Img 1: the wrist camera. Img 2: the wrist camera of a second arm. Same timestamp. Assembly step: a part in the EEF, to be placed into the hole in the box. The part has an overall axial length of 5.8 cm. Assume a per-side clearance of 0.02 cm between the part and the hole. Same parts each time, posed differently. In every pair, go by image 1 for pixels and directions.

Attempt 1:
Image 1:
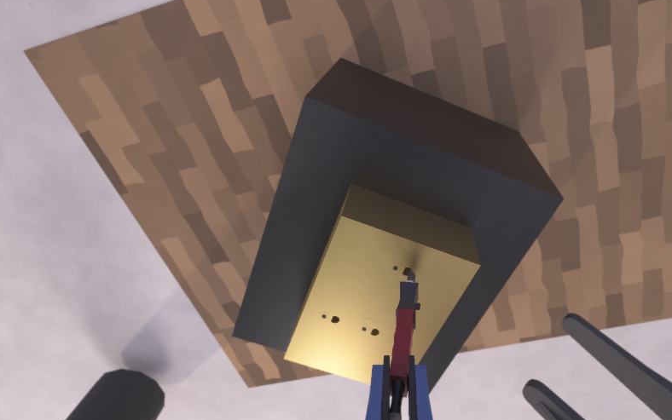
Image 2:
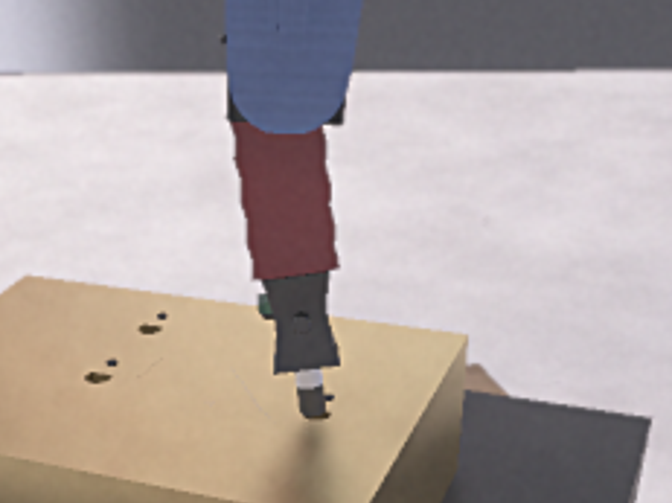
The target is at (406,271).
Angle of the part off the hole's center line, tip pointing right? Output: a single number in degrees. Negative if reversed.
4

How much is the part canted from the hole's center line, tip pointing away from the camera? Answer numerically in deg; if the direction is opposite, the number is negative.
-6

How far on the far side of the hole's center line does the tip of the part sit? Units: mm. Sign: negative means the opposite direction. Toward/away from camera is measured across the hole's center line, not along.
1

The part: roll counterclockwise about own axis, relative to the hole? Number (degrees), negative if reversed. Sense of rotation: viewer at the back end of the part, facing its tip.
22
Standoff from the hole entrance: 1 mm

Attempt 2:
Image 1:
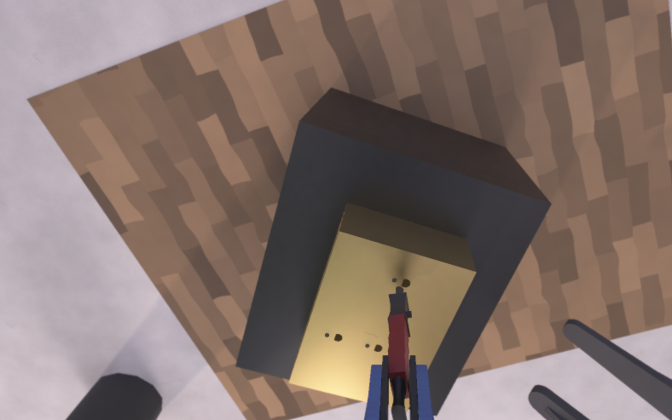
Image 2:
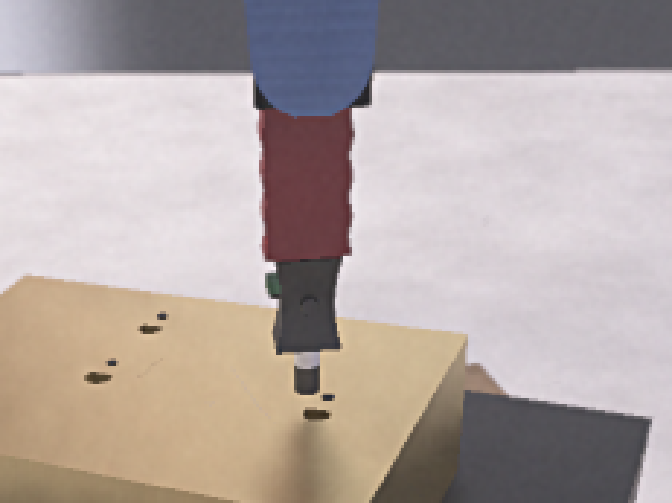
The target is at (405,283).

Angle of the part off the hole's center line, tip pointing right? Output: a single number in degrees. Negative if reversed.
0

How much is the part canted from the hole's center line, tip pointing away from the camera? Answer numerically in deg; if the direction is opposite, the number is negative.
0

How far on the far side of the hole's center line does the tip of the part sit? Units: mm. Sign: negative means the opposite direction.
1

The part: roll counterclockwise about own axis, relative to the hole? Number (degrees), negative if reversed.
27
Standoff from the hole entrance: 3 mm

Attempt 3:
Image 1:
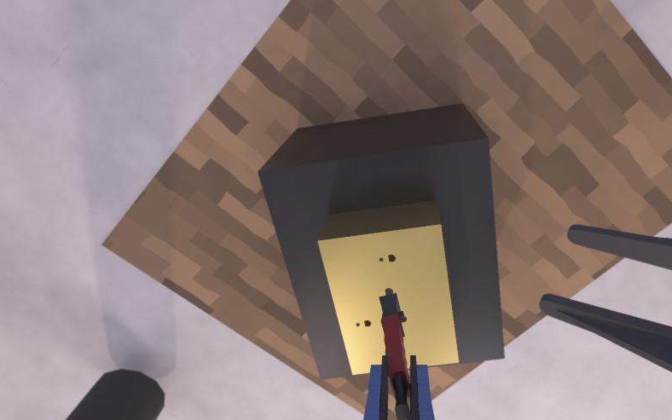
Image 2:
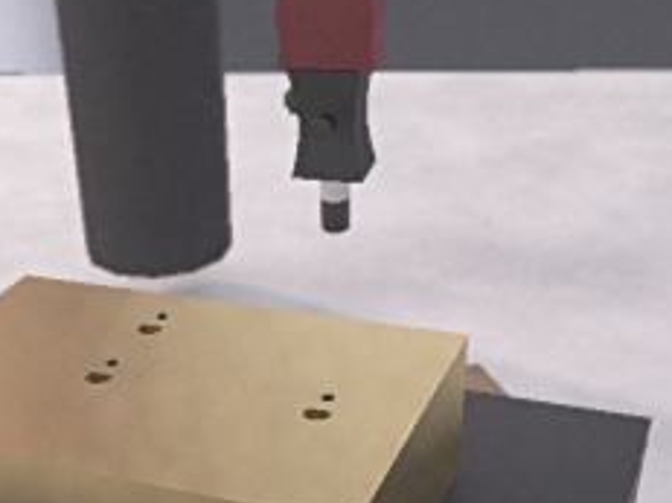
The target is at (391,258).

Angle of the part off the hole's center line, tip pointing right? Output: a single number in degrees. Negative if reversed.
-6

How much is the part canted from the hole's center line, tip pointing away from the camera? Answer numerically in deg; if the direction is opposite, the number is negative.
1

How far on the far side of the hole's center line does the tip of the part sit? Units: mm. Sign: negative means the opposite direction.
-3
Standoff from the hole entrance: 30 mm

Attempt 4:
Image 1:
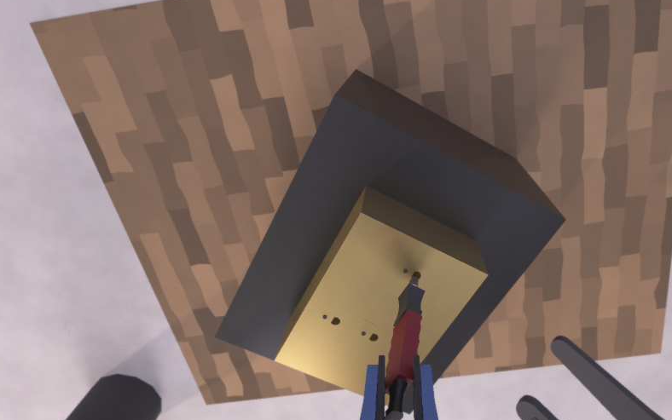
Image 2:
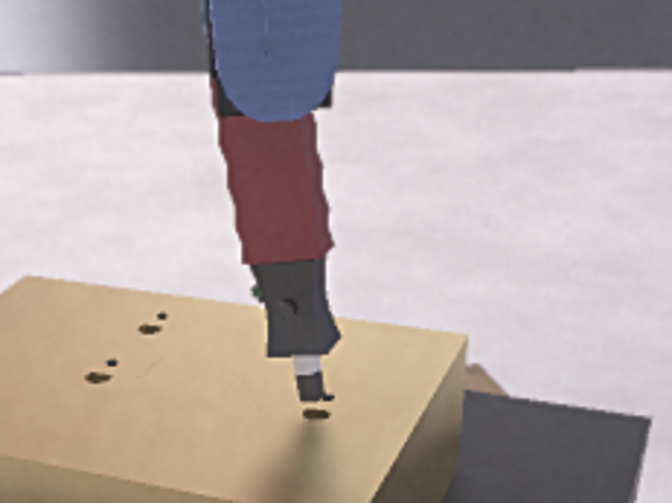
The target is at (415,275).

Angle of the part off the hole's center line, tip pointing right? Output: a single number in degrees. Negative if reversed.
8

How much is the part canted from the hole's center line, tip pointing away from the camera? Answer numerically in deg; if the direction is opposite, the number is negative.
-7

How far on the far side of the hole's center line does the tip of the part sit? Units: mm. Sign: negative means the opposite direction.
0

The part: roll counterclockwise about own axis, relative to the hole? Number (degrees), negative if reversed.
2
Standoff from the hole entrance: 2 mm

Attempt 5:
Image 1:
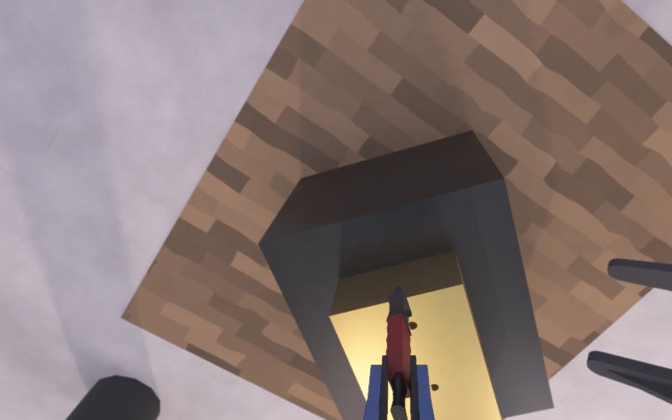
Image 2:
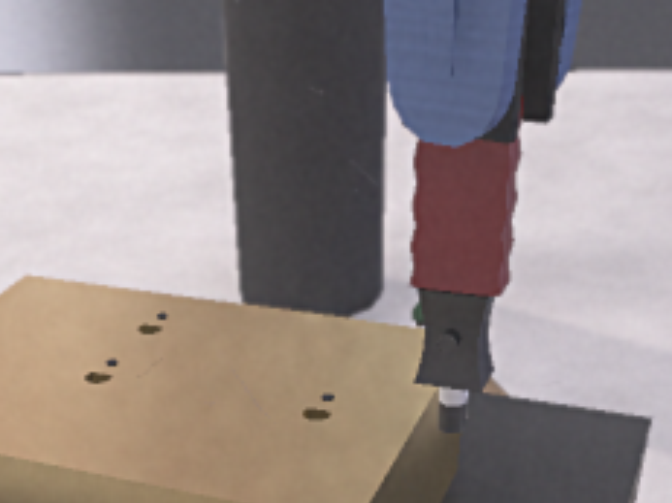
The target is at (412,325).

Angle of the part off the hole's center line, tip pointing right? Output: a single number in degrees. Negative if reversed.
0

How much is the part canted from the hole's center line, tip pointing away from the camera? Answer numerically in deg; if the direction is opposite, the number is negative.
-1

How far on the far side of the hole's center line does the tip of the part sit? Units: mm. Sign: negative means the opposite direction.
-20
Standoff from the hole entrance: 2 mm

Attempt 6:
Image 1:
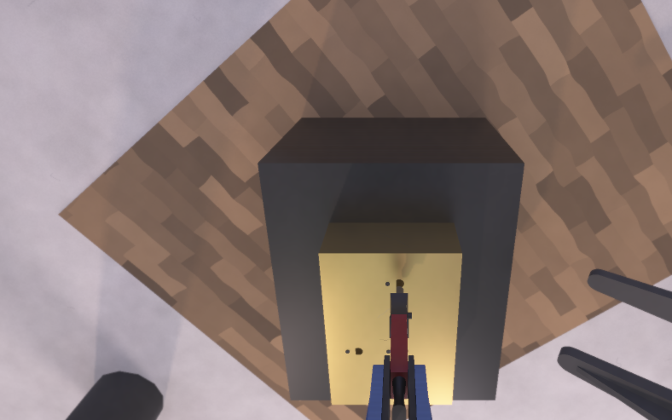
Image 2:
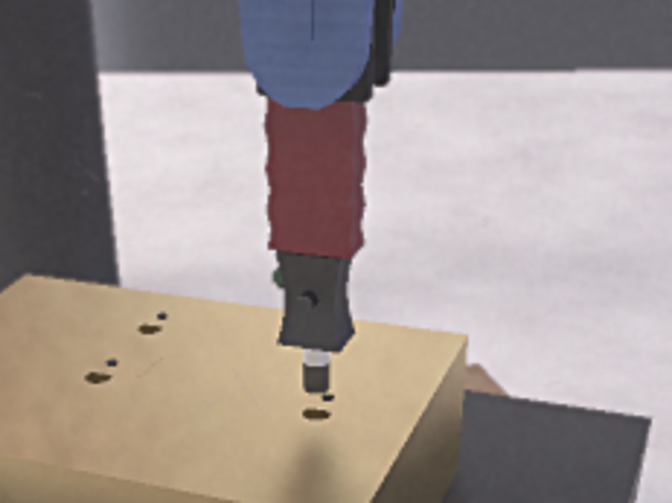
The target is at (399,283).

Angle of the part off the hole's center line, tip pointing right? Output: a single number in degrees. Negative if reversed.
0

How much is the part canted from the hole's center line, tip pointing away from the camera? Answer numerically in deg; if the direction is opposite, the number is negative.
0

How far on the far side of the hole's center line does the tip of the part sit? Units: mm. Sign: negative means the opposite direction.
0

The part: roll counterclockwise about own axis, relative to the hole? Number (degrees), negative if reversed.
0
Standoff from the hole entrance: 4 mm
